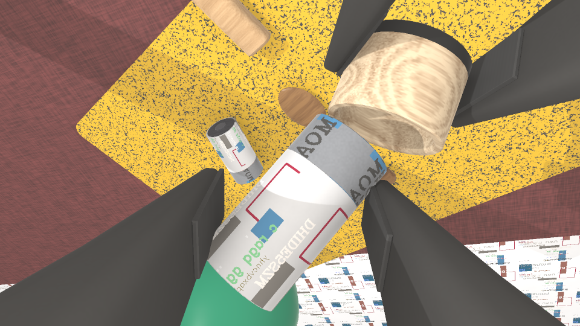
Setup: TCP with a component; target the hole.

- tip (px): [351, 143]
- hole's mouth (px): [382, 131]
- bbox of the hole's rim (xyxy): [336, 107, 432, 151]
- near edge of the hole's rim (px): [390, 115]
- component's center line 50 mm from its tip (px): [236, 278]
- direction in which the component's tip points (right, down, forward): [0.65, -0.75, 0.13]
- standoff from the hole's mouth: 6.5 mm
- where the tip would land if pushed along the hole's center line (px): [358, 123]

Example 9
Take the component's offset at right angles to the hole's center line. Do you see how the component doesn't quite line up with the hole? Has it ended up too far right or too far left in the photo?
It's ended up too far left.

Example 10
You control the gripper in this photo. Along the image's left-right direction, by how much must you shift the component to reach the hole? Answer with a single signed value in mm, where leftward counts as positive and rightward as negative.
-7.2 mm

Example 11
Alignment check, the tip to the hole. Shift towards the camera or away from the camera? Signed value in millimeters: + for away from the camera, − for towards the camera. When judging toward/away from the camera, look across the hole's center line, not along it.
-0.8

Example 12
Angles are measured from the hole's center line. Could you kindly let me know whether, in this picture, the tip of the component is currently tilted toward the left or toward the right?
The tip is tilted toward the right.
